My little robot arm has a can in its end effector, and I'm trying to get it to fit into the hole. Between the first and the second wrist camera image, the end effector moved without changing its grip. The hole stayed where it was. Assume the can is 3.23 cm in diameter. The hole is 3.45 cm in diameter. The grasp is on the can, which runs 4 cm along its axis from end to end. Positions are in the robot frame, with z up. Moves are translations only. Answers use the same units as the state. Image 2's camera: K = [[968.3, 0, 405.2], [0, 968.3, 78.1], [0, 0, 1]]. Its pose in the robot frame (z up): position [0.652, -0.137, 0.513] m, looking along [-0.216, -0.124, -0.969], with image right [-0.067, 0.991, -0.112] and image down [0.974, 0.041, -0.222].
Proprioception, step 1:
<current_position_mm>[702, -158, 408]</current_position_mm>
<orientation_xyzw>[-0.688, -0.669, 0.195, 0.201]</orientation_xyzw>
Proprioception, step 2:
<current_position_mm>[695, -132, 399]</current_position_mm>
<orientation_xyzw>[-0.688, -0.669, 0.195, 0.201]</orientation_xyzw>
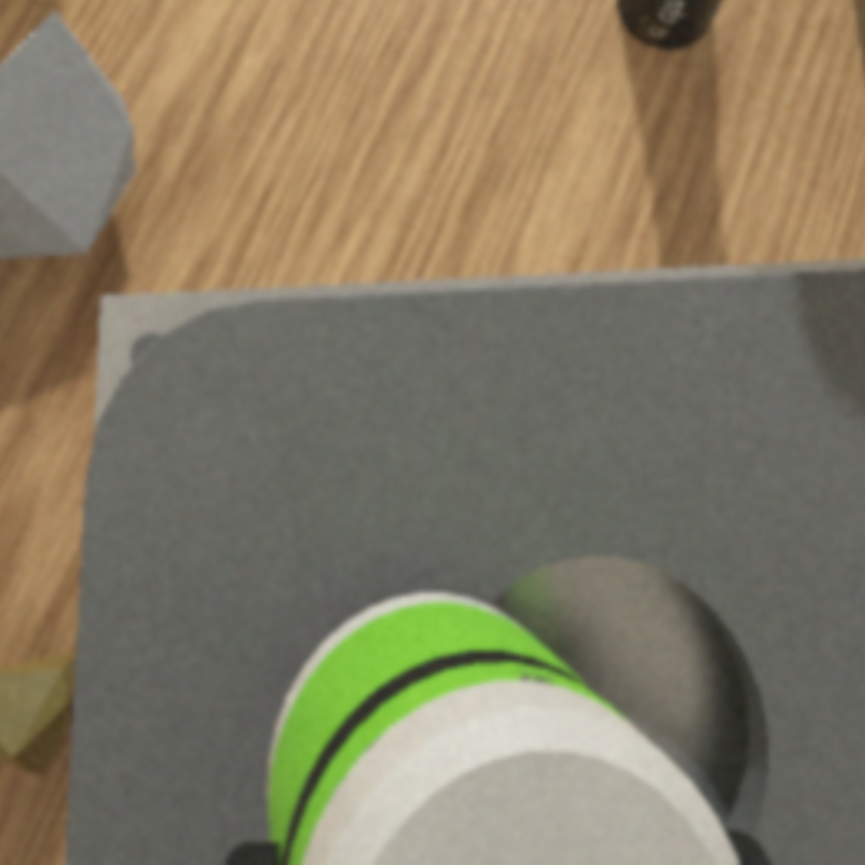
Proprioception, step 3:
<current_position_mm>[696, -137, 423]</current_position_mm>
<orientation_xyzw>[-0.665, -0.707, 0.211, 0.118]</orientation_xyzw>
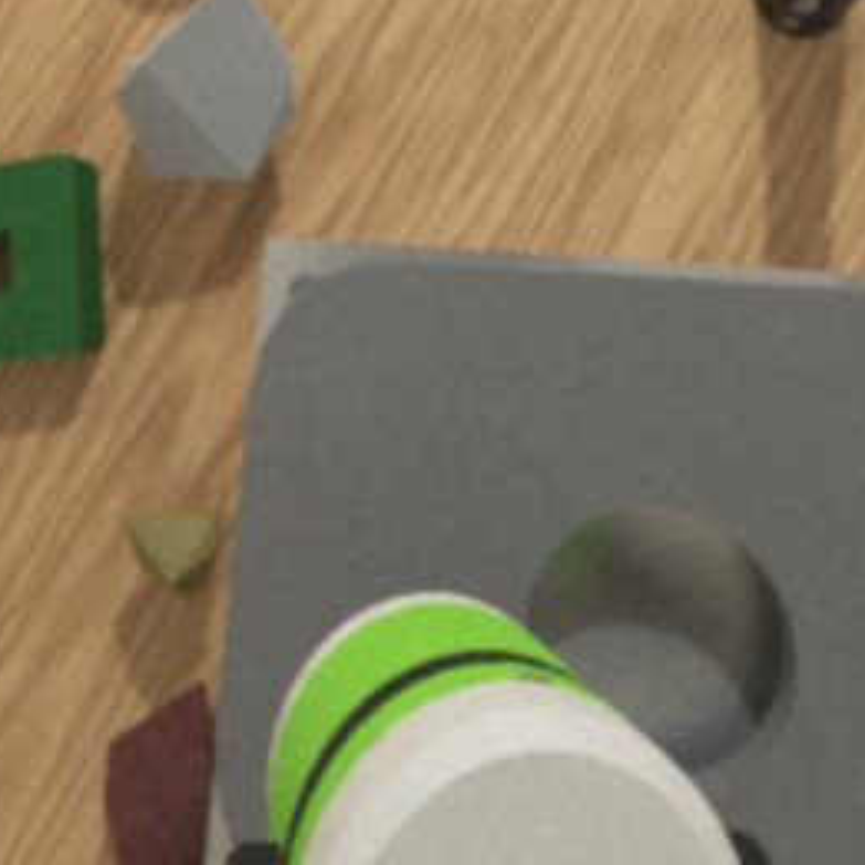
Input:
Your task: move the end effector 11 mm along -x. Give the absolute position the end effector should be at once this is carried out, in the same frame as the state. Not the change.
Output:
[685, -137, 423]
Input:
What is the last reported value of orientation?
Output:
[-0.665, -0.707, 0.211, 0.118]
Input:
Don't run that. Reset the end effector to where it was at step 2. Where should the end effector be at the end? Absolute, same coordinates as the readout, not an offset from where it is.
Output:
[695, -132, 399]
